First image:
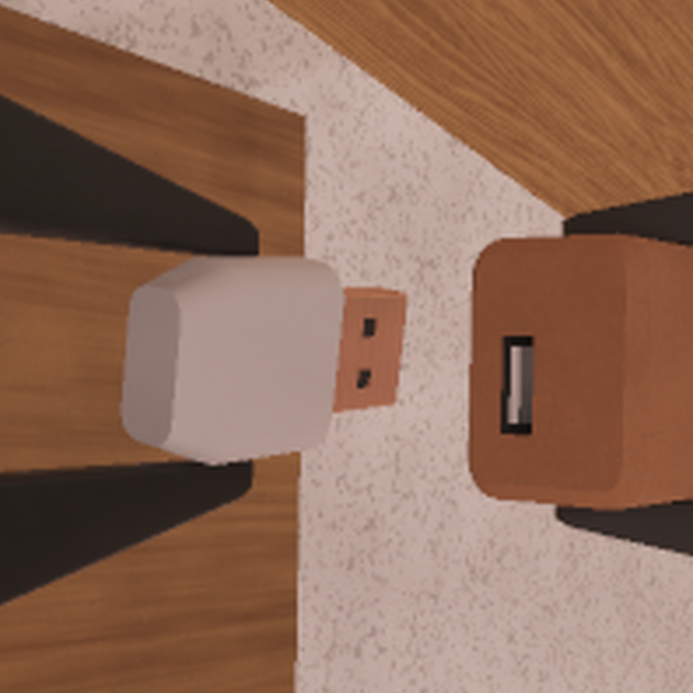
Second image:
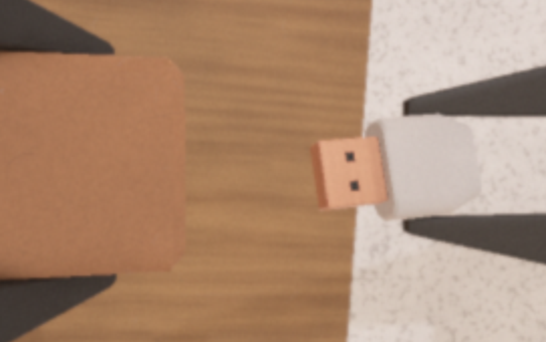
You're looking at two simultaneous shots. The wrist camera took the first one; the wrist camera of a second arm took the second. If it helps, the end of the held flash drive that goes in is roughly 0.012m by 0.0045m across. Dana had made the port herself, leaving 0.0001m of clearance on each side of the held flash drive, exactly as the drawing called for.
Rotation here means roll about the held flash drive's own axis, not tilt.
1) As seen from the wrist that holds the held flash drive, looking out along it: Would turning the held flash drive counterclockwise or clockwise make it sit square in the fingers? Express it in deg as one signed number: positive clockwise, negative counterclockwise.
-11
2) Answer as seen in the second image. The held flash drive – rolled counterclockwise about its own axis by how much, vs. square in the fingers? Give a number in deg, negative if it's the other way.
11
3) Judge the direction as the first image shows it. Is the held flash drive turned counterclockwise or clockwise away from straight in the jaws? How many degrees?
clockwise, 11°
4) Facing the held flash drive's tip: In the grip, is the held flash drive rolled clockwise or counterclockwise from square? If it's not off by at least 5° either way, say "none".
counterclockwise
